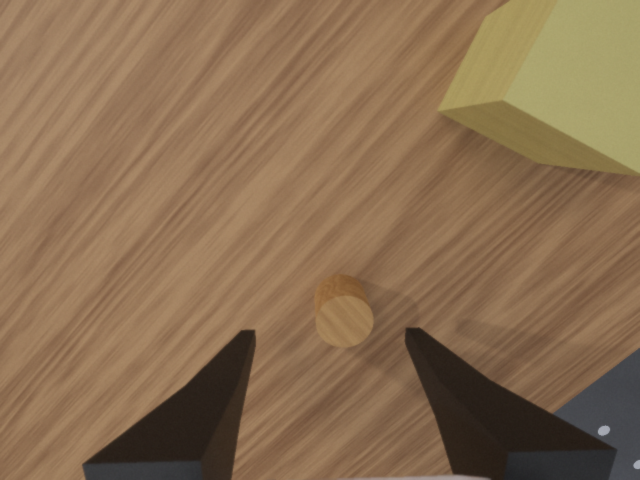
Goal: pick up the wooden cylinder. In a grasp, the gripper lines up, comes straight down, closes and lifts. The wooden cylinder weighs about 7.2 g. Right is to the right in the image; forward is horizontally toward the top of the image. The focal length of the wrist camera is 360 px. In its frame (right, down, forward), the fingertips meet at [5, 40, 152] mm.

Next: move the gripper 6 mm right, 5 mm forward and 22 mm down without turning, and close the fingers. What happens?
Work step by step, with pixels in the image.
Open fingertips: [273, 301] and [405, 300]
Their height above the table: 8 mm
Way in: clear.
The fingers overlap it by 17 mm from their tips.
Width at the pads: 24 mm
Once gripped, the pads press on it head-on.
Weight: about 7.2 g
Center of mass: [342, 309], 2 mm horizontally from the middle of where it's gripped
The pads can hold that.
Answer: It's held firmly, and lifts cleanly.

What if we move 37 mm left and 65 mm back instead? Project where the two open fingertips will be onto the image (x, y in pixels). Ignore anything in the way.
[183, 460] and [318, 457]

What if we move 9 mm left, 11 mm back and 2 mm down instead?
[236, 355] and [381, 353]
